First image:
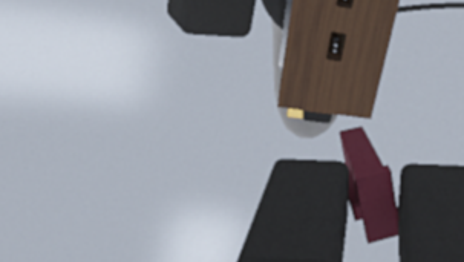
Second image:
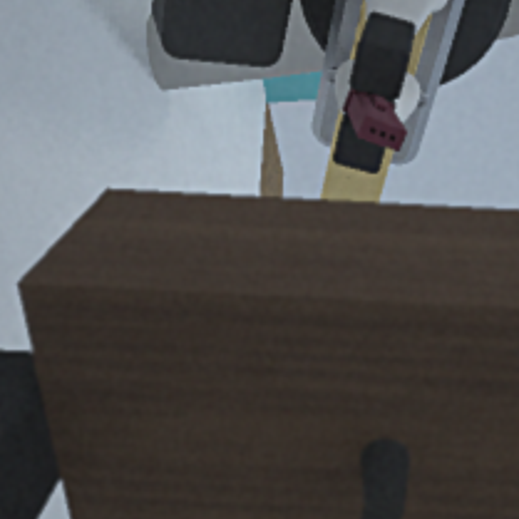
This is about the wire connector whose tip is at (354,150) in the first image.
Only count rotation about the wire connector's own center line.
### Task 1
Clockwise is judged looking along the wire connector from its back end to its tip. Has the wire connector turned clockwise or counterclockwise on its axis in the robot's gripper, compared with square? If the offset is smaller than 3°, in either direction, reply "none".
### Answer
Counterclockwise
